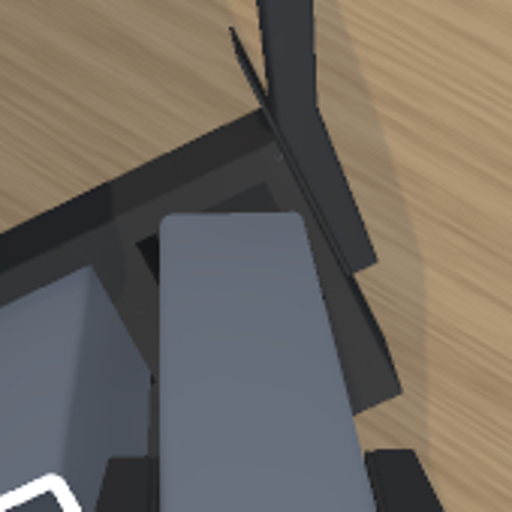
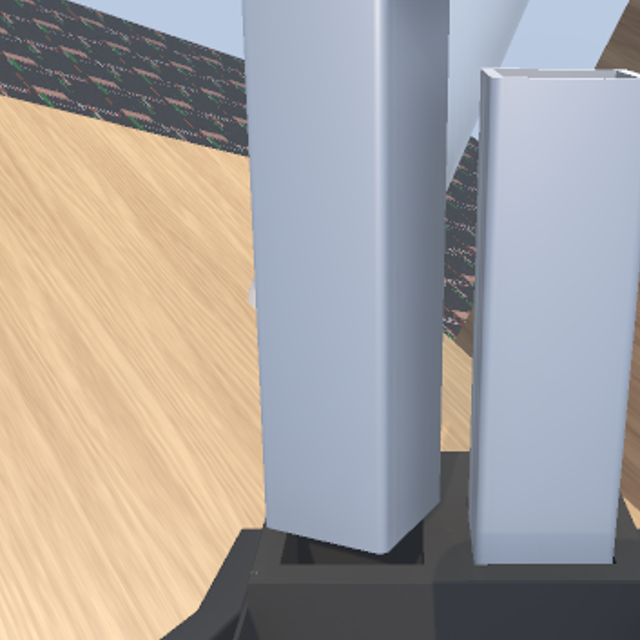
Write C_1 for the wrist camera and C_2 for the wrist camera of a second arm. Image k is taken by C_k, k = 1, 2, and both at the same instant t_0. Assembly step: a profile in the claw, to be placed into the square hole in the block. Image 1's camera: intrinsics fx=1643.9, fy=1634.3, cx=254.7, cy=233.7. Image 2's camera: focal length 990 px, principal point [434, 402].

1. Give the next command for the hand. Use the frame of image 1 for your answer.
Twist the profile 25° counterclockwise, as seen from its back end. Then slide it straight in.

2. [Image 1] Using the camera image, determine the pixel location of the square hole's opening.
[231, 273]

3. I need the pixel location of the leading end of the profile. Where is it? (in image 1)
[232, 279]

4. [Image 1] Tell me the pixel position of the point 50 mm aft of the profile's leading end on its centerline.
[250, 437]

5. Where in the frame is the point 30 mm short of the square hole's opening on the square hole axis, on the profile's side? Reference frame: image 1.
[239, 350]

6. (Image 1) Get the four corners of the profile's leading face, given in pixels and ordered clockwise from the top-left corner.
[159, 215], [303, 211], [303, 342], [163, 346]

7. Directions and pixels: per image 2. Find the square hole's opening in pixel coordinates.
[355, 529]

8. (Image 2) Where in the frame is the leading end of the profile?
[355, 512]

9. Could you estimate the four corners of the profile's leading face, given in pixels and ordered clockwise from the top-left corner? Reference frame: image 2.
[262, 526], [330, 475], [442, 498], [384, 555]

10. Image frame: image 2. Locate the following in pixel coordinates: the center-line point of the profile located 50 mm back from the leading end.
[351, 174]

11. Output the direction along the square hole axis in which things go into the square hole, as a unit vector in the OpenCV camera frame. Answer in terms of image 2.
[-0.01, 0.93, 0.37]

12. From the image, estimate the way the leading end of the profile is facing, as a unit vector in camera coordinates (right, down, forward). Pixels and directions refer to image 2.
[-0.02, 0.94, 0.34]

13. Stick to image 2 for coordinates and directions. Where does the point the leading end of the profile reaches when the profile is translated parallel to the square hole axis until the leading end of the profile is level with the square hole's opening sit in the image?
[355, 528]

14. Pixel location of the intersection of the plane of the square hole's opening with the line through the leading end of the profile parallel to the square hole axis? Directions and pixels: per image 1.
[232, 273]
